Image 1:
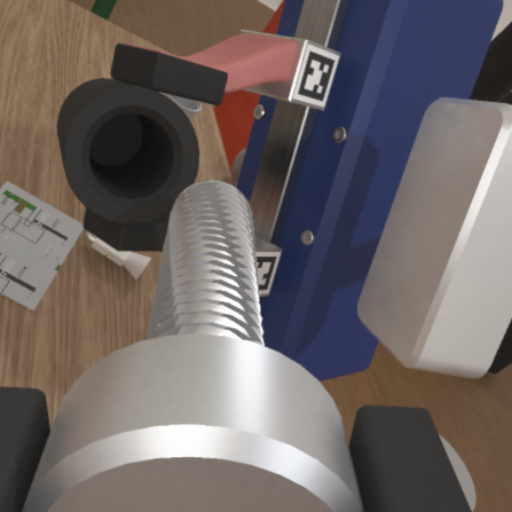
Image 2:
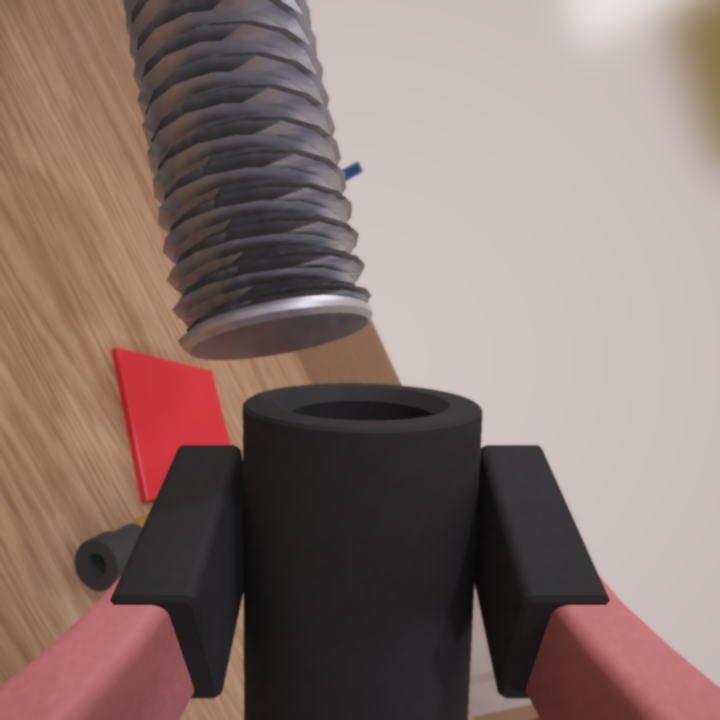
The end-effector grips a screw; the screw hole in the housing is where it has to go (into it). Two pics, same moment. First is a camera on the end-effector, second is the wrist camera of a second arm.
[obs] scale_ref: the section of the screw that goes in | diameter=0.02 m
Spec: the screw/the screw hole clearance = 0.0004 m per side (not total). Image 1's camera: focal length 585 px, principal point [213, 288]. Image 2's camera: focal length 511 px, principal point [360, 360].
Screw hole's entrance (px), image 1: [133, 158]
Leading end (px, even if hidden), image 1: [211, 216]
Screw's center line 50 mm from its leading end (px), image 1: [205, 337]
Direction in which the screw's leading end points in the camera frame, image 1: [0.02, -0.51, 0.86]
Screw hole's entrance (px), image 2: [362, 400]
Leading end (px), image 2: [282, 339]
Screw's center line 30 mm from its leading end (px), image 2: [230, 73]
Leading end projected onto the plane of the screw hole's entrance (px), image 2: [281, 434]
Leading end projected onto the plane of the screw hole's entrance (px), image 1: [201, 207]

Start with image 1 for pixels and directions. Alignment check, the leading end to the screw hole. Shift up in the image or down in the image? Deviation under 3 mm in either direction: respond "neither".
Up

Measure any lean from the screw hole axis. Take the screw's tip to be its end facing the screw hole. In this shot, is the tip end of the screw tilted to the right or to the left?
It's tilted to the right.

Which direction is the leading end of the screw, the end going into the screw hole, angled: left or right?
right

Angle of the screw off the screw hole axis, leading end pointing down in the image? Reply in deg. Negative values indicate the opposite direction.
-9

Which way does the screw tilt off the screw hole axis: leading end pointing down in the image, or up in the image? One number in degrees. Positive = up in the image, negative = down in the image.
+9

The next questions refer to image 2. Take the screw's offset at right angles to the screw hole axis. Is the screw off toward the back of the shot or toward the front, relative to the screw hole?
Toward the front

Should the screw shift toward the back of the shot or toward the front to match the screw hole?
Toward the back

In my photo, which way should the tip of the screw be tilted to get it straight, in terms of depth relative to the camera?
Away from the camera

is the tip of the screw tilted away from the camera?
no

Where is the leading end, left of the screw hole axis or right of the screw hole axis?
Left

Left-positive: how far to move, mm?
-10 mm
